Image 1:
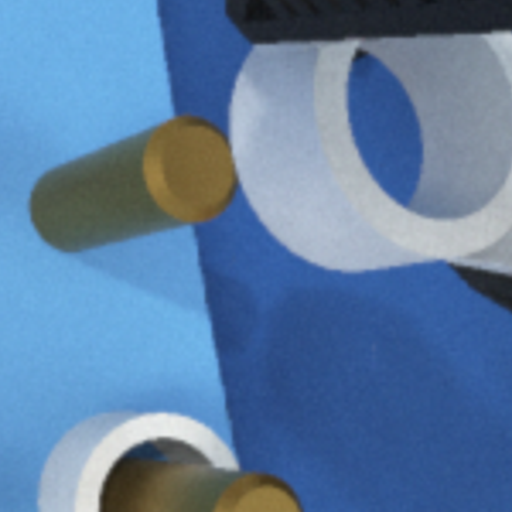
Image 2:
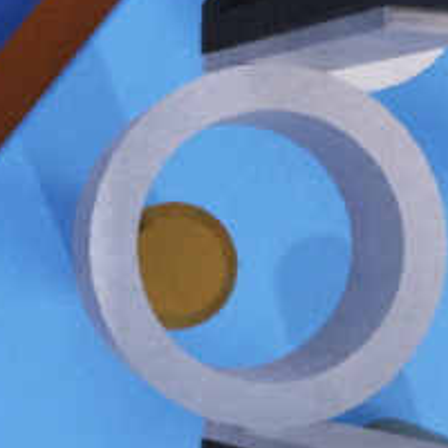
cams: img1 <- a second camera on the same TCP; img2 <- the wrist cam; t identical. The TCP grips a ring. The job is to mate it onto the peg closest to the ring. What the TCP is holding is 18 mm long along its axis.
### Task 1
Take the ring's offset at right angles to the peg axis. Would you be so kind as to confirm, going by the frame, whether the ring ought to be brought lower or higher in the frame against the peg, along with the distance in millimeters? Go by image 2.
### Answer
Lower, 2.5 mm
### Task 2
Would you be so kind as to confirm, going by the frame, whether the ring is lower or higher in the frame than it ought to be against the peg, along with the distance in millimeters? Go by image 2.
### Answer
Higher, 2.5 mm
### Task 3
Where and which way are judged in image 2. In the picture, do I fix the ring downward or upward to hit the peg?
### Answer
Fix it downward in the picture.
